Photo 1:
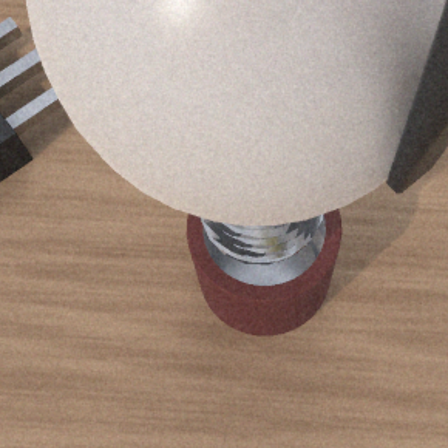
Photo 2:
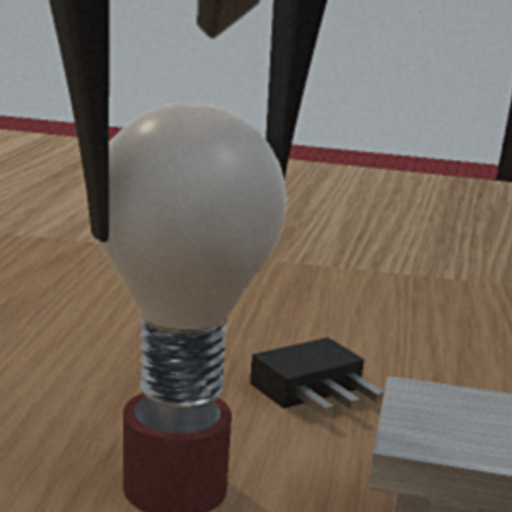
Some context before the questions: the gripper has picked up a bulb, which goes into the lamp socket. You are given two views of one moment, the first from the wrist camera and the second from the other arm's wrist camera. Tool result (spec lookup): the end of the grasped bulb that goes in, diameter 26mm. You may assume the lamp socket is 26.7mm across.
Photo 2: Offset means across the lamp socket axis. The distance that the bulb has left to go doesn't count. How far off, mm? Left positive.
-1 mm
